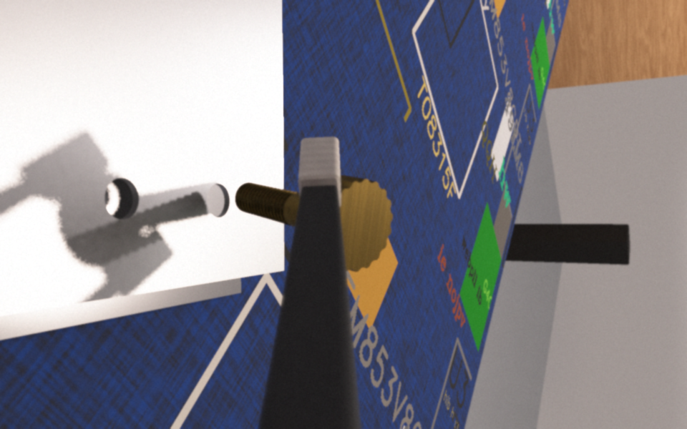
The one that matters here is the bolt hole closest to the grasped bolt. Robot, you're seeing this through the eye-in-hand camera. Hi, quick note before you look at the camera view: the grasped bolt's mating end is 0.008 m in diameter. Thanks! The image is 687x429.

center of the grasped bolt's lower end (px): [247, 197]
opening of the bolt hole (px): [218, 200]
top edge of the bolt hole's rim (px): [218, 183]
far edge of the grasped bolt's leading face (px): [259, 197]
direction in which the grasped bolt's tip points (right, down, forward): [-0.70, -0.17, 0.70]
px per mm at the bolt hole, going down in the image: 4.0
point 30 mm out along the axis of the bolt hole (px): [321, 198]
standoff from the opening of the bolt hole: 6 mm
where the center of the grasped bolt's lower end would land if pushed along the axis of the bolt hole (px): [228, 197]

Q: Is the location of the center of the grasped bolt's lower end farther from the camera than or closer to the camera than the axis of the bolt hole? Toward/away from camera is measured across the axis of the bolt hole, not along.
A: farther

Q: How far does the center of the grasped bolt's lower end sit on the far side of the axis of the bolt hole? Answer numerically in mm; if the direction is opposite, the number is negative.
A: 4

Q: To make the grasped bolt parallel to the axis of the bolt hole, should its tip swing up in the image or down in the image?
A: down

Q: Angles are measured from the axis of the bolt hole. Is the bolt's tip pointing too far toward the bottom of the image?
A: No

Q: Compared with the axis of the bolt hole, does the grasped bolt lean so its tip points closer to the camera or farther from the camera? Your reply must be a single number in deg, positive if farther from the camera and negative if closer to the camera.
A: 17

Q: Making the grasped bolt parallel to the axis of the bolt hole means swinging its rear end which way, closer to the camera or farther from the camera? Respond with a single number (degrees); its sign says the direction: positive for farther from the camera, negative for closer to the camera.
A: 17
